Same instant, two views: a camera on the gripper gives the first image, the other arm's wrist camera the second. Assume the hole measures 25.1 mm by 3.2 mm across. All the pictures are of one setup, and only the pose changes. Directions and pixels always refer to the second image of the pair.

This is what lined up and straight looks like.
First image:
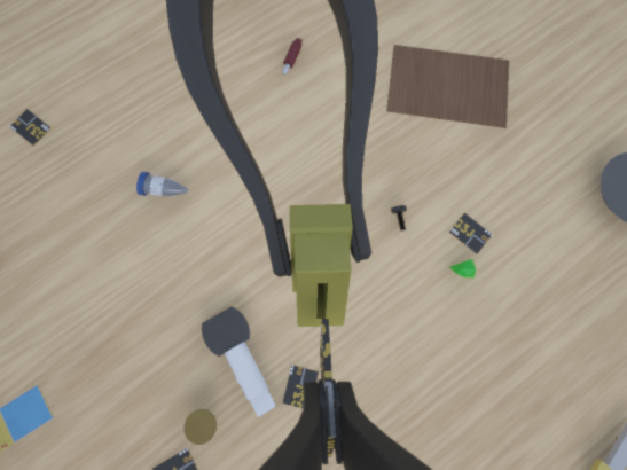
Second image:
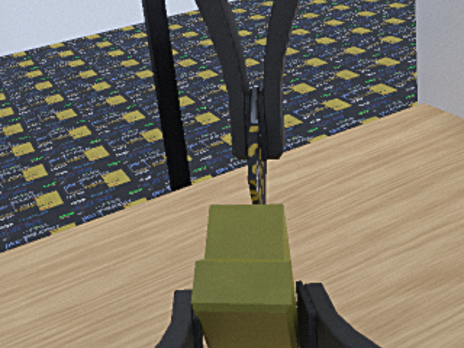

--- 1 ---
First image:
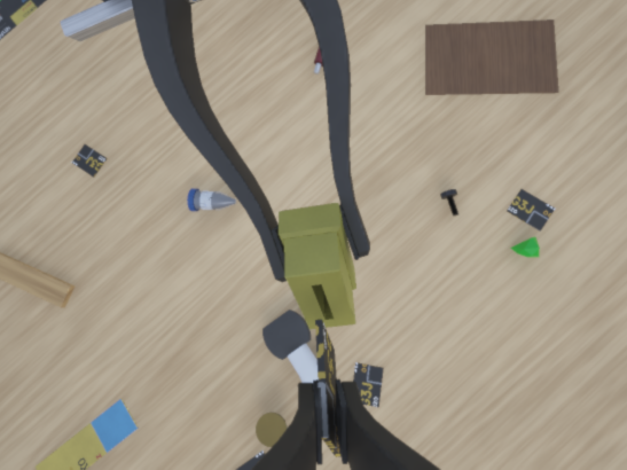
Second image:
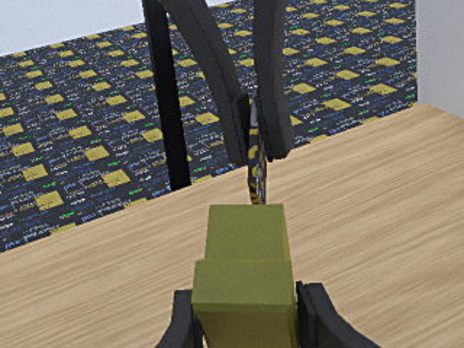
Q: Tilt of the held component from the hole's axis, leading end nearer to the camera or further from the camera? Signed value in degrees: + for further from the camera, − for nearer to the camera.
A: 0

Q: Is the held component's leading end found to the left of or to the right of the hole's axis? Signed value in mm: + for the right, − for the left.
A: 0.0

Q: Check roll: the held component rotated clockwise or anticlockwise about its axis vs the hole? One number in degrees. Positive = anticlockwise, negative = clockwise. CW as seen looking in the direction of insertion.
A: 0

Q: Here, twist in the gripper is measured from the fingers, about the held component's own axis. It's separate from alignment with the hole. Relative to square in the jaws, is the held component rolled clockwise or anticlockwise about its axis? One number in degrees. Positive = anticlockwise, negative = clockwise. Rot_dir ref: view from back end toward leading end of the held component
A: 11

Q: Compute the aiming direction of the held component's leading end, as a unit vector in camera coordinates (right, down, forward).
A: [-0.10, 0.67, -0.73]
